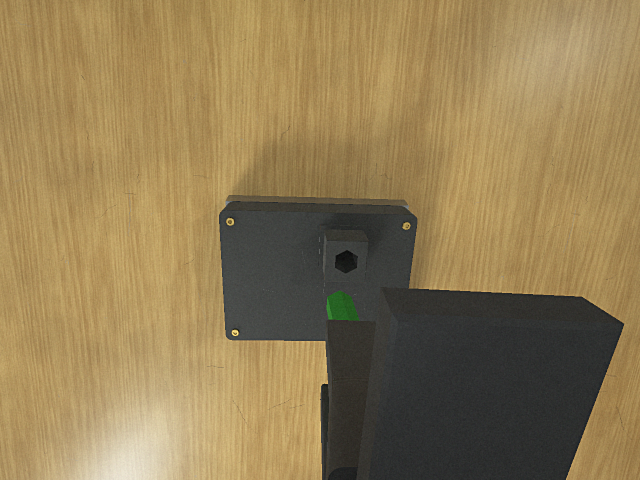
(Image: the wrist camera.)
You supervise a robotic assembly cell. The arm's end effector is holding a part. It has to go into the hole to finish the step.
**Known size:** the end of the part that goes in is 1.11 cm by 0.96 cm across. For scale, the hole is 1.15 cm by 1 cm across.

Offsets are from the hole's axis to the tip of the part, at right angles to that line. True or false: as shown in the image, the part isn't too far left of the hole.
False

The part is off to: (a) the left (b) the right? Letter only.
a

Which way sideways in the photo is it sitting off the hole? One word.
left

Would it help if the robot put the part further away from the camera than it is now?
No

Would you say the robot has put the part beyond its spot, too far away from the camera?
Yes

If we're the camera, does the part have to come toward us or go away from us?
toward us
